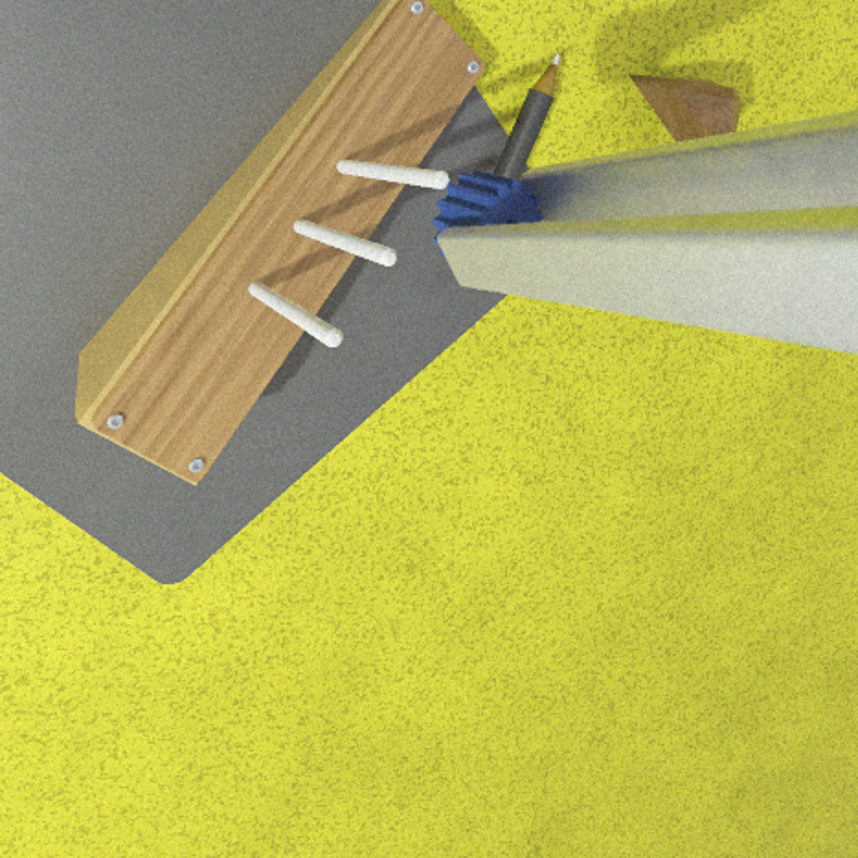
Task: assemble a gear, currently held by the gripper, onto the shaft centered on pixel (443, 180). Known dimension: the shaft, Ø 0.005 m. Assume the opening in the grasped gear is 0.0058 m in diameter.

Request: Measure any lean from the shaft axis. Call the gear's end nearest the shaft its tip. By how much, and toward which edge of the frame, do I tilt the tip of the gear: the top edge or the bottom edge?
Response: 5° toward the bottom edge
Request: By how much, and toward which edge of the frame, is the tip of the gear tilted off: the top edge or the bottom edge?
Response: 5° toward the top edge
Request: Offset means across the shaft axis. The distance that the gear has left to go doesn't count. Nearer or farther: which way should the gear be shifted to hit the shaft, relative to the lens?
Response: Farther
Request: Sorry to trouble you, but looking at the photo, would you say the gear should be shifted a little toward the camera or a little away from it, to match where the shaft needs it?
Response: away
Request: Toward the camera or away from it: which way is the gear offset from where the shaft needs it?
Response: Toward
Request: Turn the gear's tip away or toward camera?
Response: away
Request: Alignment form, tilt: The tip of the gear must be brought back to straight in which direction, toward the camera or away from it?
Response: The tip must be brought back 12° away from the camera.
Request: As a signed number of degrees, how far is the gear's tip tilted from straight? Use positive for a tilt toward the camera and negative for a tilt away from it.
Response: +12°
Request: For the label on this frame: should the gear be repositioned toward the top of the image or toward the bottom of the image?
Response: Top
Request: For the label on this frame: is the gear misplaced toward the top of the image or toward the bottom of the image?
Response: Bottom
